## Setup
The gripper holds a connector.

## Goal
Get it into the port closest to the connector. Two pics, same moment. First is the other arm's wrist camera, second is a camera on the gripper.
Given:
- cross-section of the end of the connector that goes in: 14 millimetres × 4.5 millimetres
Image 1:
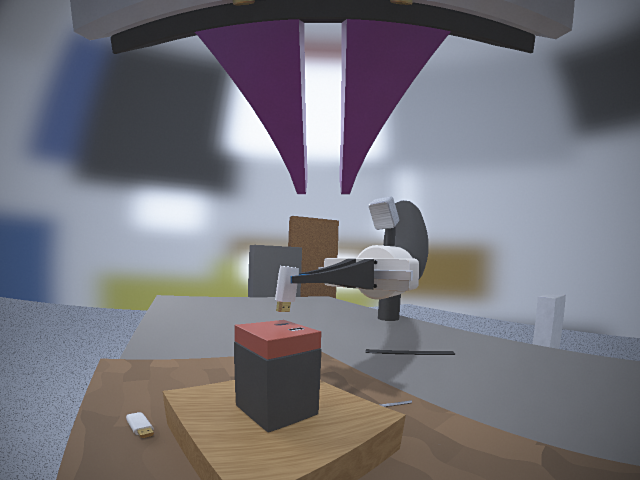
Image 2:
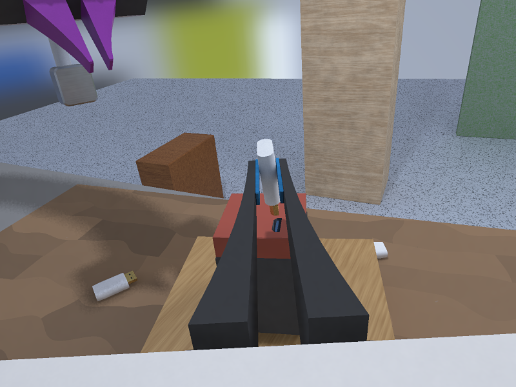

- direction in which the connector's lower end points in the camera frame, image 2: [0.15, 0.82, 0.55]
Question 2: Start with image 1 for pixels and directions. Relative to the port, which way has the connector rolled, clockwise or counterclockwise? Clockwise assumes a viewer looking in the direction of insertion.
counterclockwise
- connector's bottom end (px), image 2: (274,208)
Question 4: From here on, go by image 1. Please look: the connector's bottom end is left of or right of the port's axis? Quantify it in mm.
right, 1 mm
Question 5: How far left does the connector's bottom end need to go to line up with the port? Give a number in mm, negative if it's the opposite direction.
1
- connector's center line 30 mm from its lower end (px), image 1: (288,276)
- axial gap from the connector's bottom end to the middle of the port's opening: 11 mm
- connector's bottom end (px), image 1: (283,311)
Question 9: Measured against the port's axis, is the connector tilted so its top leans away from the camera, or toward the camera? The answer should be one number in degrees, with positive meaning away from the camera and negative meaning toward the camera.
1
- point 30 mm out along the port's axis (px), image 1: (283,289)
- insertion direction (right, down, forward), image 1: [-0.04, 1.00, -0.05]
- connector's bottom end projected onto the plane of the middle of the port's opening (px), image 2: (275,225)
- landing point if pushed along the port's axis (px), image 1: (283,324)
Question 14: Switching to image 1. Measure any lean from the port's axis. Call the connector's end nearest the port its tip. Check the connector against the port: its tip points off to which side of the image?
Left
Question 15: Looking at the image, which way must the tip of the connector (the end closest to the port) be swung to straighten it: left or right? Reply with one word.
right
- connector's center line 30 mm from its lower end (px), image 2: (267,161)
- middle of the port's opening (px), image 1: (282,324)
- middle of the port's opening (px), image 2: (276,224)
